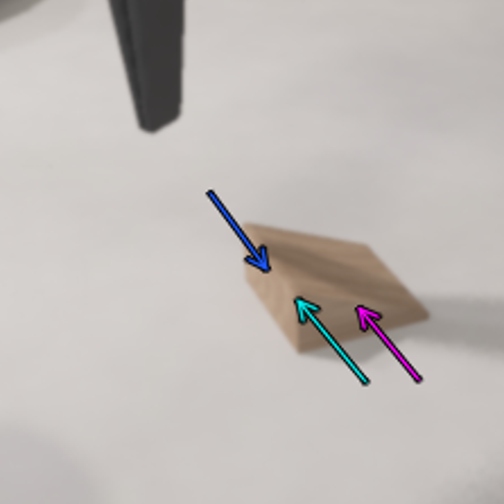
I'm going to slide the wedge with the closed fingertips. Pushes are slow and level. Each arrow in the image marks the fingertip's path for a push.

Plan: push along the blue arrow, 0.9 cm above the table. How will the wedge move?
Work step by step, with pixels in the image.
The push goes from [210, 193] to [266, 268].
In the image, it goes mostly down.
The center of mass is at [318, 283]. Projected to the push's height, it's at [318, 278].
The push's line passes left of the center of mass.
Pushing down, left of the center of mass, turns it counterclockwise.
Answer: It slides, and turns counterclockwise by about 20° (seen from above).
